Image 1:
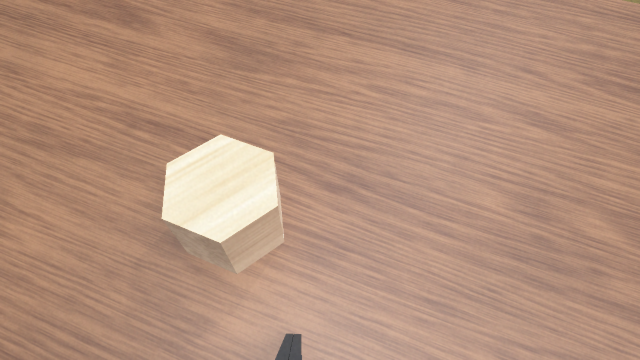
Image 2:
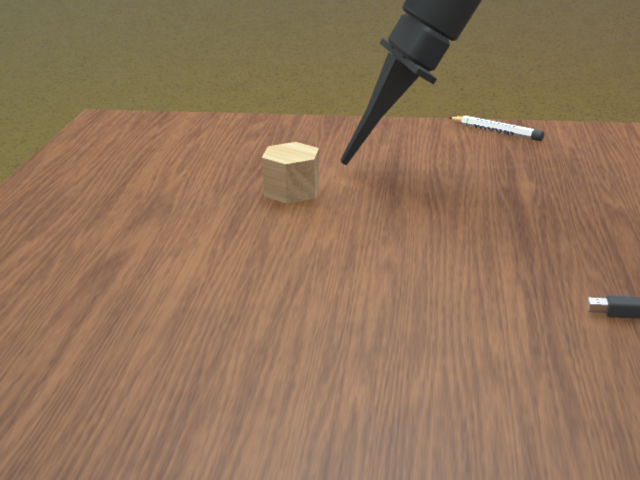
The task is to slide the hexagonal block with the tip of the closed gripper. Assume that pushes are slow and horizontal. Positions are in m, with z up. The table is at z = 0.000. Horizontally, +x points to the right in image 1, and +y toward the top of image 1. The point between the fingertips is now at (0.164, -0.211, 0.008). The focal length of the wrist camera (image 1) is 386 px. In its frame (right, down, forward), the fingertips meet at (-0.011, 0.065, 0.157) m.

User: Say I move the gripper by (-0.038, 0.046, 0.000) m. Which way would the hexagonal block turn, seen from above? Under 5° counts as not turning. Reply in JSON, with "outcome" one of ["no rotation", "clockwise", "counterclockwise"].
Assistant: {"outcome": "clockwise"}

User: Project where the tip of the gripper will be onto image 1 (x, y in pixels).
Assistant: (215, 234)

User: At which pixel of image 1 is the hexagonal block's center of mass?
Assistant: (229, 205)
